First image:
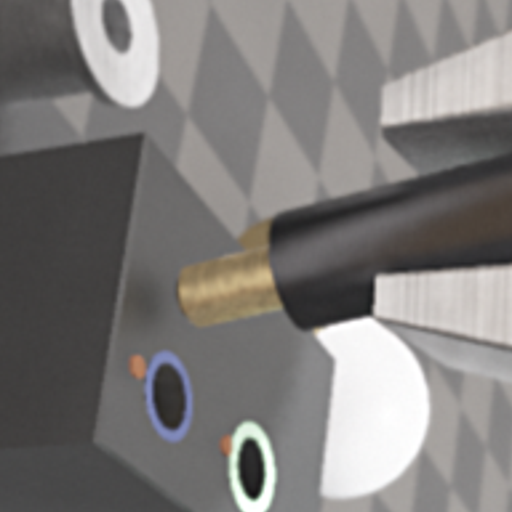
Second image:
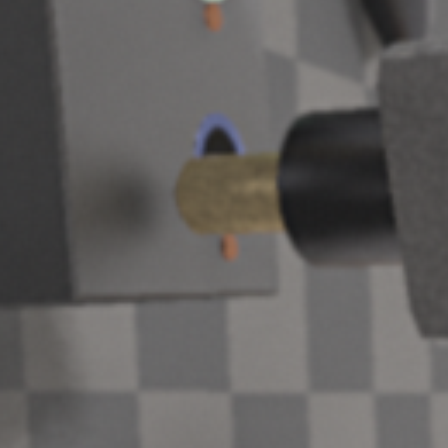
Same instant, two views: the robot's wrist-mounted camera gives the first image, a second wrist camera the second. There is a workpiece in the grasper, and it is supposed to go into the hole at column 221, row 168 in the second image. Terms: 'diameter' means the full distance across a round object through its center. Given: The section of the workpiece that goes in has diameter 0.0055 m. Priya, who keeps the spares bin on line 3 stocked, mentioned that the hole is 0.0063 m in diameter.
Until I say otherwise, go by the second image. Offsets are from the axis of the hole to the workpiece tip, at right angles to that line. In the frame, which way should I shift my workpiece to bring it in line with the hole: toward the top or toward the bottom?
top
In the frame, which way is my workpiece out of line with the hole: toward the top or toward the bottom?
bottom
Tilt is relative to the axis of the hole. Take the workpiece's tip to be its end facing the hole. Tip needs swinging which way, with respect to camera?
Toward the camera.
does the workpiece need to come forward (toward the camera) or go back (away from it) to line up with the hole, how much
back, 8.6 mm
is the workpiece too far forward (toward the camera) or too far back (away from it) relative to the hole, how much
too far forward, 8.6 mm
